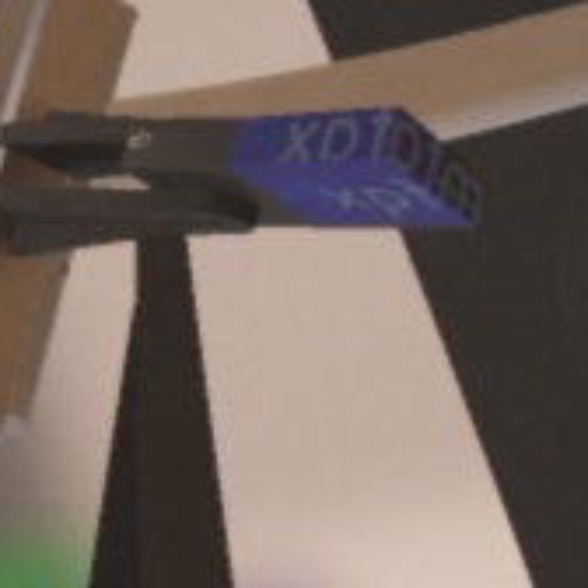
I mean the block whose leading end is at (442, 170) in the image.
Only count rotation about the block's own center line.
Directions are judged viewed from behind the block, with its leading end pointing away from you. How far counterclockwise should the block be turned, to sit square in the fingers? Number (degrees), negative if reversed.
-5.3
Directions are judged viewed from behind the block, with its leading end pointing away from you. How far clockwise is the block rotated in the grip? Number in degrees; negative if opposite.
-5.3
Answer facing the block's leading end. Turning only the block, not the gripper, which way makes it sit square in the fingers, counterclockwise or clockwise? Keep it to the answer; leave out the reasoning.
counterclockwise
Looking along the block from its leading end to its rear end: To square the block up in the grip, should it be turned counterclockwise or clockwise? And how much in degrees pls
5.3° counterclockwise
